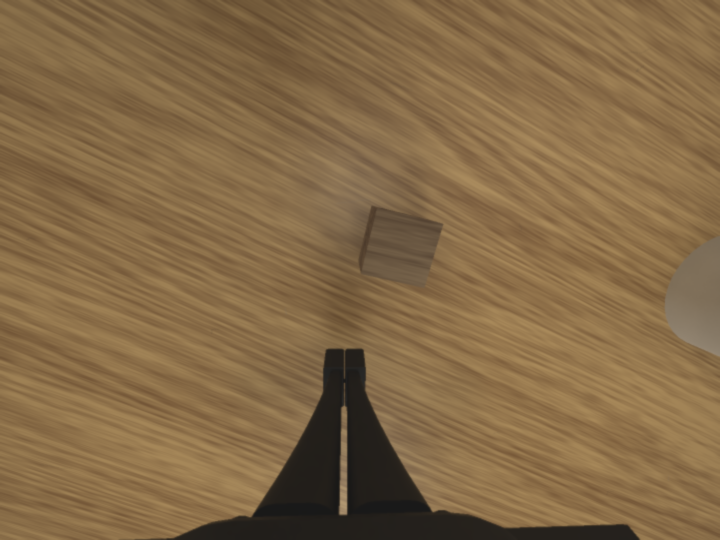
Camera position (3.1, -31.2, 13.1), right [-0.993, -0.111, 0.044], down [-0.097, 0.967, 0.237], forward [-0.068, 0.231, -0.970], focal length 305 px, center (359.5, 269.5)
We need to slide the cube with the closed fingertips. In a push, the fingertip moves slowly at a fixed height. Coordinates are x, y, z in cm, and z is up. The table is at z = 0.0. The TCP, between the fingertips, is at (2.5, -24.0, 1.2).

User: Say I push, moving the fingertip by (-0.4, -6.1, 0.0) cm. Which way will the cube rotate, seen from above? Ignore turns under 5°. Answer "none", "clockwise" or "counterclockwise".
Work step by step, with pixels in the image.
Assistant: The push goes from (344, 366) to (370, 226).
In the image, it goes mostly up.
The center of mass is at (396, 244).
The push's line passes left of the center of mass.
Pushing up, left of the center of mass, turns it clockwise.
Answer: clockwise

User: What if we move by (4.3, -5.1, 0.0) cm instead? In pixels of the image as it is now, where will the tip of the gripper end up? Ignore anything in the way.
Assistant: (246, 239)

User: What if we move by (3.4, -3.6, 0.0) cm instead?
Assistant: (269, 280)
